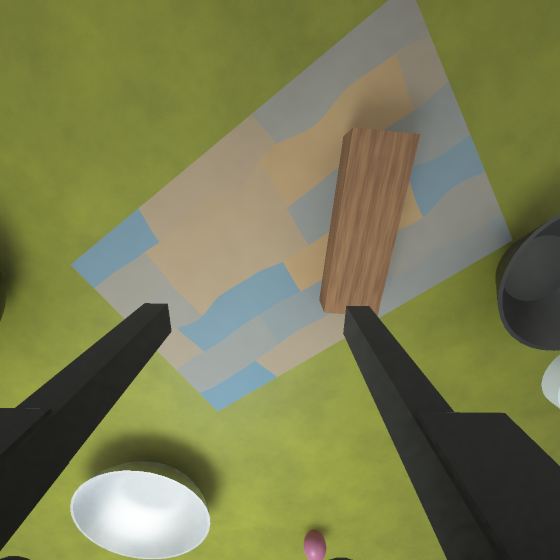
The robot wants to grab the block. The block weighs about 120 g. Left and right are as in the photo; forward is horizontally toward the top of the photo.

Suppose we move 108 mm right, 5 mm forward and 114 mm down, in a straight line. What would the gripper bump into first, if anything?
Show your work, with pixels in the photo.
Path of the gripper's tip: (257, 317) to (384, 255)
Height above the table: 116 mm to 2 mm
After 142 mm, a finger hits the block at (330, 271).
Answer: The block

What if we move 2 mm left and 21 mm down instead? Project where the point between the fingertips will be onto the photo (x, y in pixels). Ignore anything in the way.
(257, 300)

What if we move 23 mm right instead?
(303, 317)

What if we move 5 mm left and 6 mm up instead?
(246, 323)

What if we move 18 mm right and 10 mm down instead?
(292, 308)
